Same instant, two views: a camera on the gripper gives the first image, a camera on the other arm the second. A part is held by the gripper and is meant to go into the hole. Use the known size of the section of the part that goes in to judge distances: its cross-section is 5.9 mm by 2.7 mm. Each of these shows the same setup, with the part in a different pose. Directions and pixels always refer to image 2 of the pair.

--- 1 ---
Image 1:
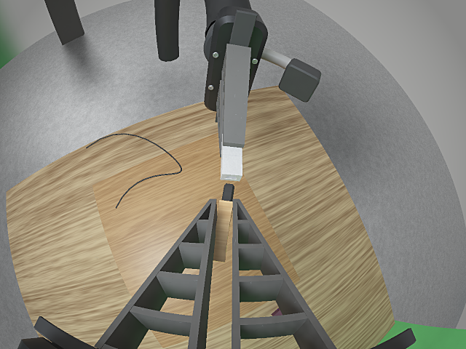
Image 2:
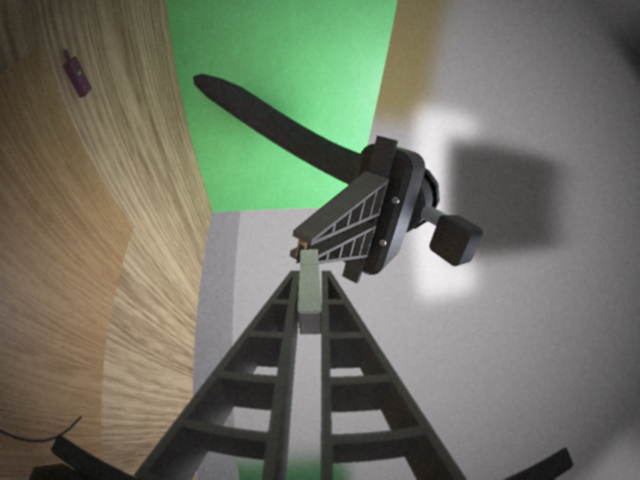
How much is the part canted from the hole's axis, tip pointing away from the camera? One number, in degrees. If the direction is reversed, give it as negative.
-8

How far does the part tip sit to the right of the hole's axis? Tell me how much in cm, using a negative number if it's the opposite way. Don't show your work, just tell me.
-0.43

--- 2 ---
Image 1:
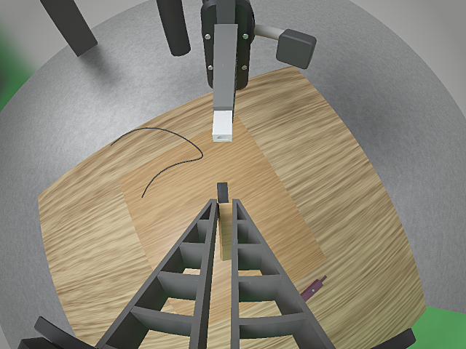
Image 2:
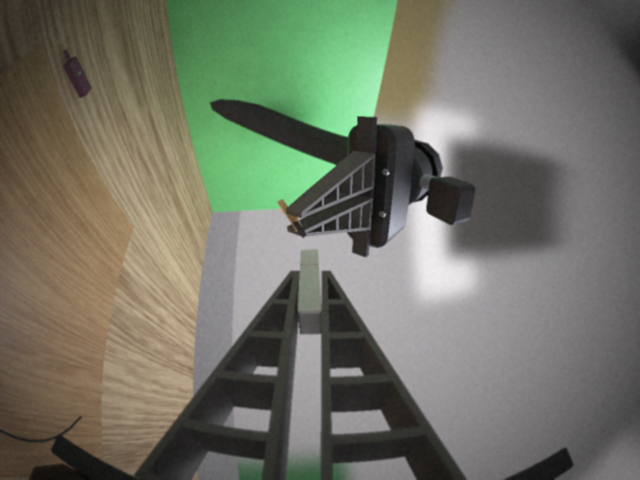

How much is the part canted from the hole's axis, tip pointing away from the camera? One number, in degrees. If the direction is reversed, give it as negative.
3

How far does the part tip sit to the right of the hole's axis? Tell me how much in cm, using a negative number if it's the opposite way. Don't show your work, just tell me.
-0.33
